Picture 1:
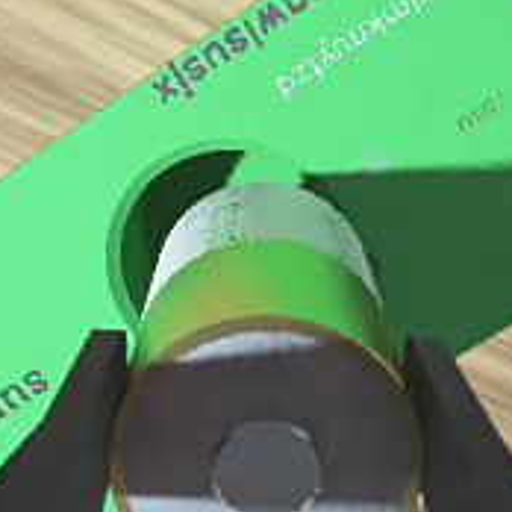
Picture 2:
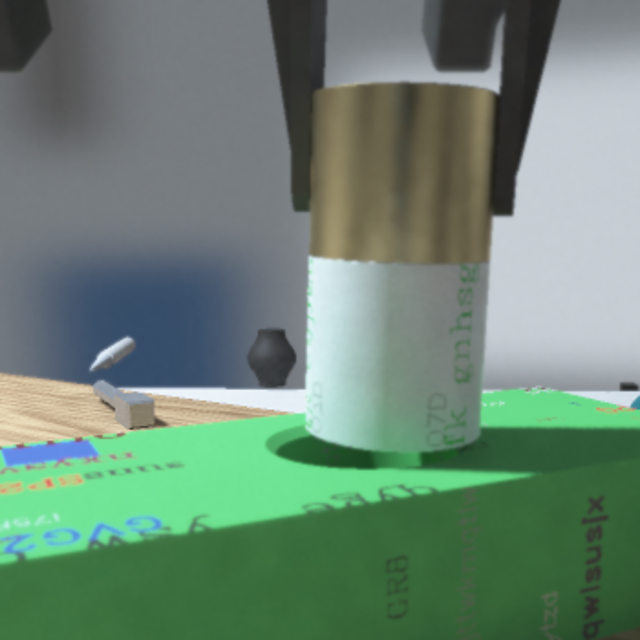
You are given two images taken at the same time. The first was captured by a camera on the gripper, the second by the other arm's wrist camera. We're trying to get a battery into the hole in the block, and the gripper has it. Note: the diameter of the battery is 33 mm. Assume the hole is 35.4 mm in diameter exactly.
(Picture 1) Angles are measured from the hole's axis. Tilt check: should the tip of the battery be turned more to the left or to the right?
right
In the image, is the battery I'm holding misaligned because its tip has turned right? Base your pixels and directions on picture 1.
No
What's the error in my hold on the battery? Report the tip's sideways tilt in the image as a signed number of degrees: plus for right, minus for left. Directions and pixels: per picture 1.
-3°
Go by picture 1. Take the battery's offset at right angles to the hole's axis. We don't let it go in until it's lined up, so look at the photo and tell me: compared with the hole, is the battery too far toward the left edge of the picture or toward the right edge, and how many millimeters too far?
Toward the right edge, 5.6 mm
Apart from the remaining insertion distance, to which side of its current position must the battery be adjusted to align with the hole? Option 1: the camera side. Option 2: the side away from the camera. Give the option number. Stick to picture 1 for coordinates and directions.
1
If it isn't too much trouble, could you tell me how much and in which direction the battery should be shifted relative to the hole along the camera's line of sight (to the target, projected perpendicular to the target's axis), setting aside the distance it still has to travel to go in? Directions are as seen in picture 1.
1.5 mm toward the camera
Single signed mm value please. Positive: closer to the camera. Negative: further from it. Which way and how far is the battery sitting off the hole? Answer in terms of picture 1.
-1.5
